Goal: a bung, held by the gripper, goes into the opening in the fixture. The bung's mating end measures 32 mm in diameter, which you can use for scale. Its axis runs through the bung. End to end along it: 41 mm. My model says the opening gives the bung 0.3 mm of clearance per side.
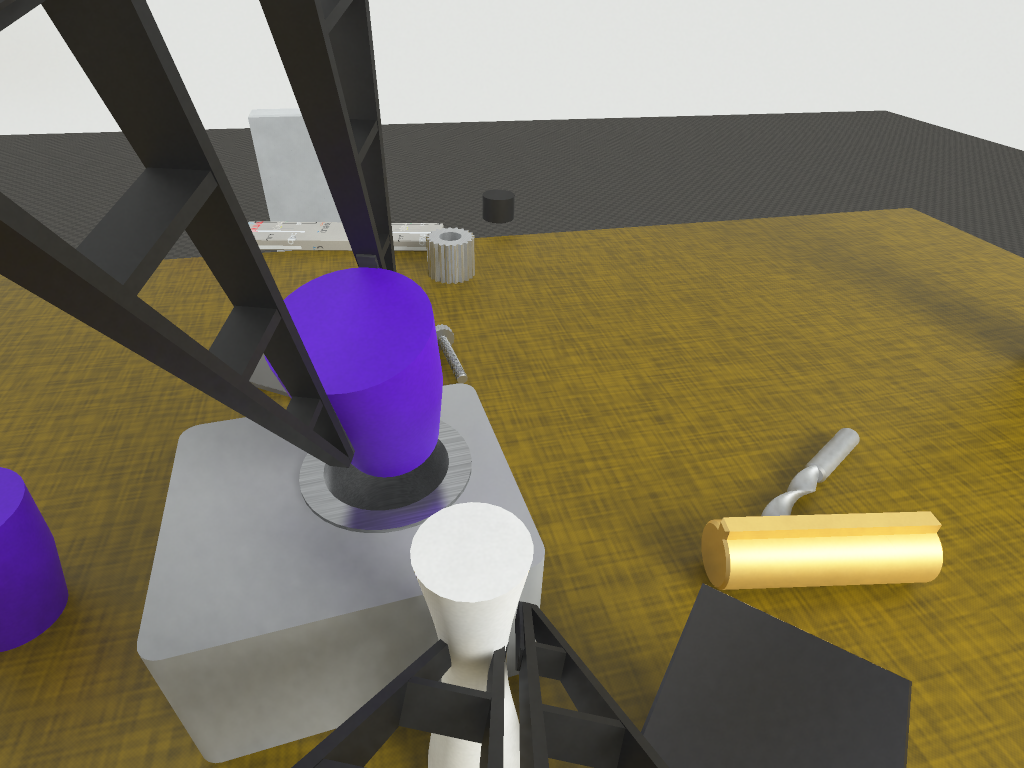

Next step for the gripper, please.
Swing the bung's upper end 8° right and 16° away from the camera, pivoting on its bottom. Shift the bung 2 mm left. Then push it straight in.
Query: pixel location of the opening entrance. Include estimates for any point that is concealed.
(387, 463)
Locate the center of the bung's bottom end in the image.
(391, 435)
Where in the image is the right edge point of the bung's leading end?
(438, 424)
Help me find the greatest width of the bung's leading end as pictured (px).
97
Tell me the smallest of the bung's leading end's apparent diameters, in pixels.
77
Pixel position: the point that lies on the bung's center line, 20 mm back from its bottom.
(373, 388)
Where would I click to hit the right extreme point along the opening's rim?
(448, 454)
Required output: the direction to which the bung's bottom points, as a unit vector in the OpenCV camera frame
[0.05, 0.60, 0.80]
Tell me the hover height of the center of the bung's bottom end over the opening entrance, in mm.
10
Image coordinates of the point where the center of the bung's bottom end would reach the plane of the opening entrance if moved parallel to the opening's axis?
(395, 463)
